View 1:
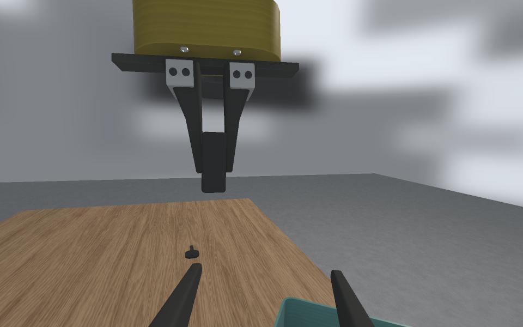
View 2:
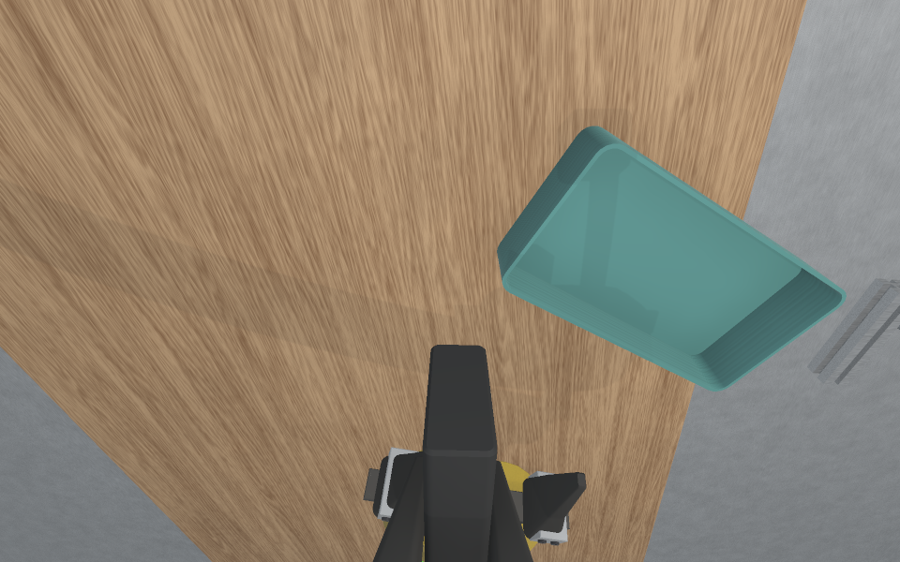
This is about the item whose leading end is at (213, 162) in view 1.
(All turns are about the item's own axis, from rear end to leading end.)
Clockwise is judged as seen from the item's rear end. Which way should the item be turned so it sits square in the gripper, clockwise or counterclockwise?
Clockwise
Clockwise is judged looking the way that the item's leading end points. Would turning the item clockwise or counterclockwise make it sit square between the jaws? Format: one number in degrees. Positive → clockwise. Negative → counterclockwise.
2
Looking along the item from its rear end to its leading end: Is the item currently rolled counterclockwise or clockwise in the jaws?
Counterclockwise
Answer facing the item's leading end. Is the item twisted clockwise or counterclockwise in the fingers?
Clockwise
